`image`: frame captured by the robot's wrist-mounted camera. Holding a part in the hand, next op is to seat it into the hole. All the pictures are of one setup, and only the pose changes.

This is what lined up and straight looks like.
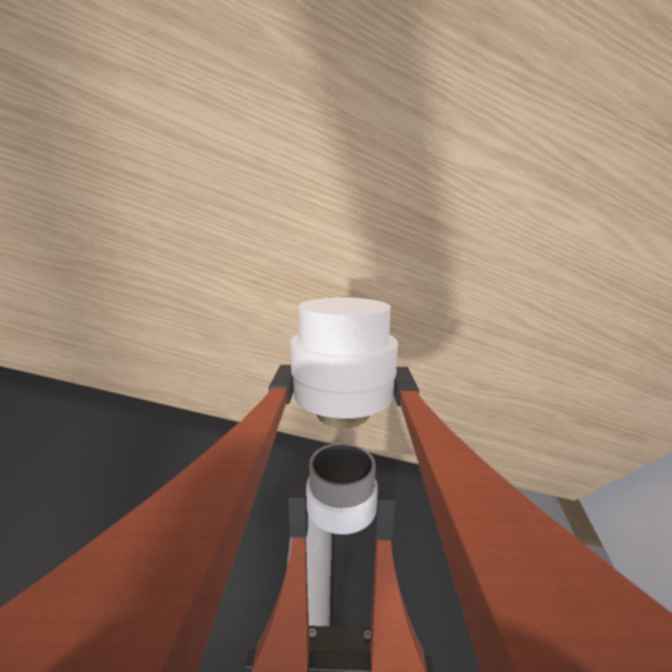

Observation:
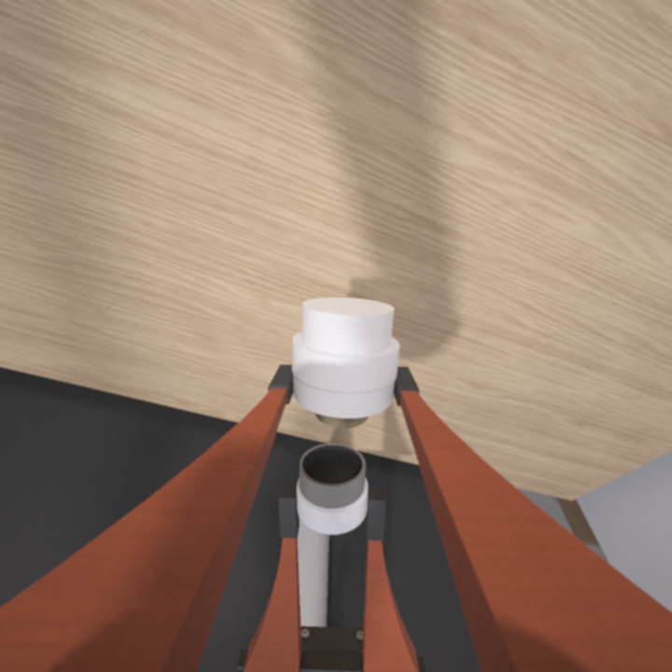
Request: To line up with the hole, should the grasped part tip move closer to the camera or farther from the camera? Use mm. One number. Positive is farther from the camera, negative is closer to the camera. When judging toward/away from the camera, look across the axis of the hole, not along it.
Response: -0.5

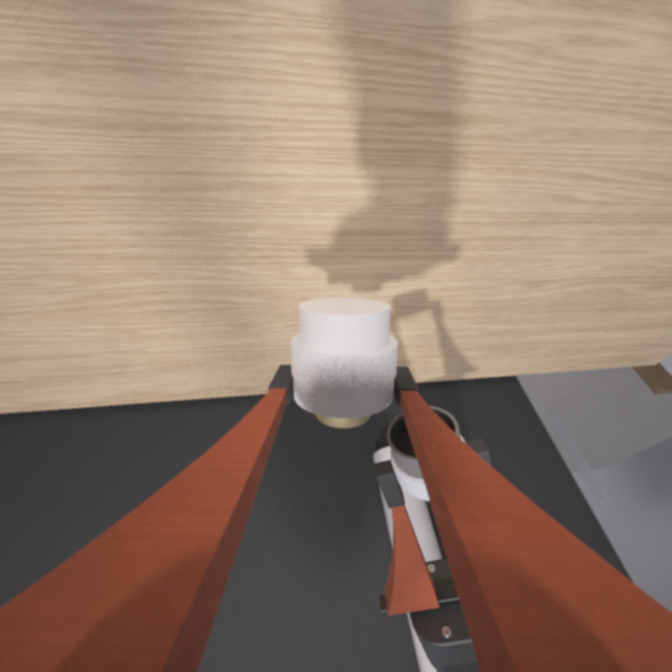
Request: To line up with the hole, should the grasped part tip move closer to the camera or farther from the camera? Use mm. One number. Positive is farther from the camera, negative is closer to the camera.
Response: -9.7

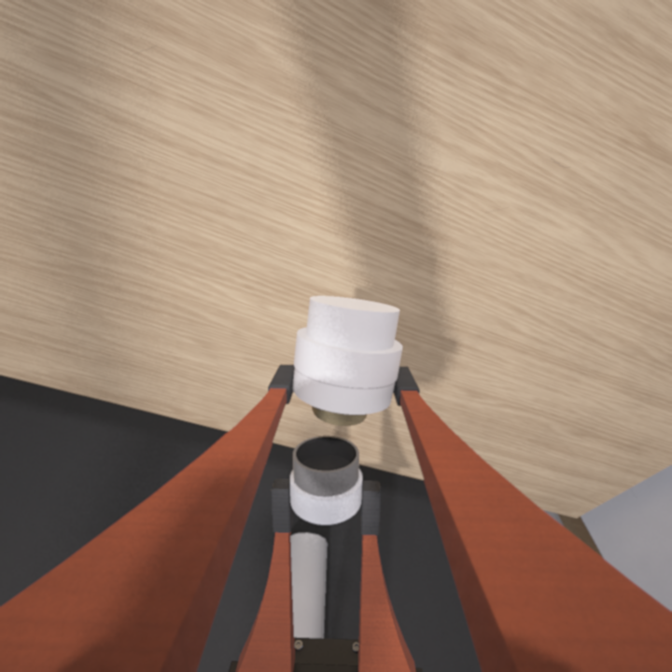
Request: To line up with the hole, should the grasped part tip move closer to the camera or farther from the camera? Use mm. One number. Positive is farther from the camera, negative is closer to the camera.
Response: 2.2

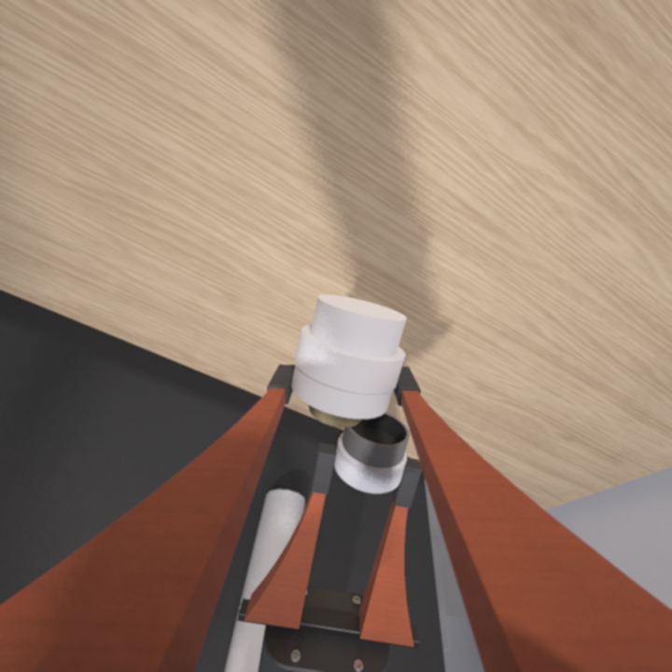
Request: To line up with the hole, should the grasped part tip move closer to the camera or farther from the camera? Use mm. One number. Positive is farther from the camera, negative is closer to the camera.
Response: 10.7

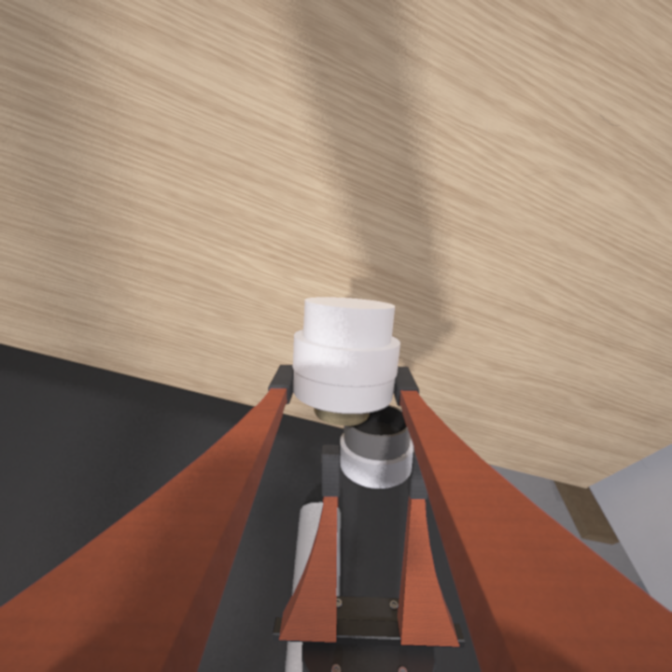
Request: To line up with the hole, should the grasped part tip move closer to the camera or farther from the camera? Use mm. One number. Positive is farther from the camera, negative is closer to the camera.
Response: 5.6

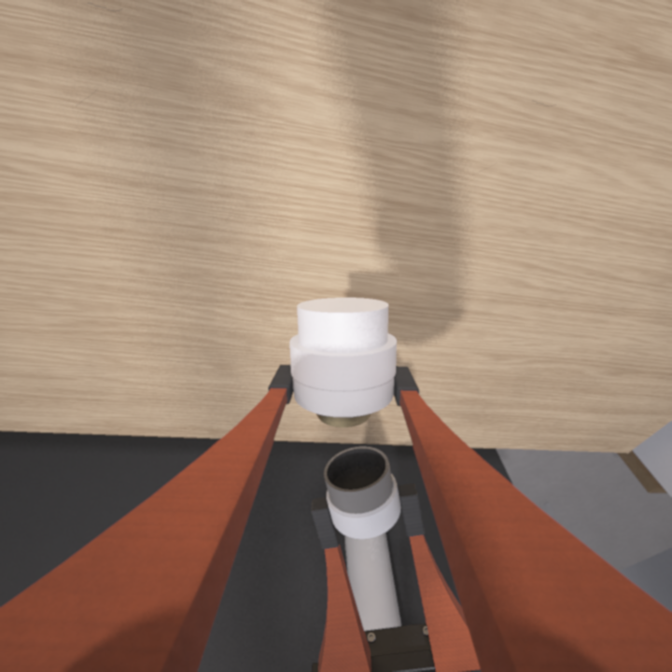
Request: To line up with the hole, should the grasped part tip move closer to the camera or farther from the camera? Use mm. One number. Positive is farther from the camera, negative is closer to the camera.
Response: -1.0
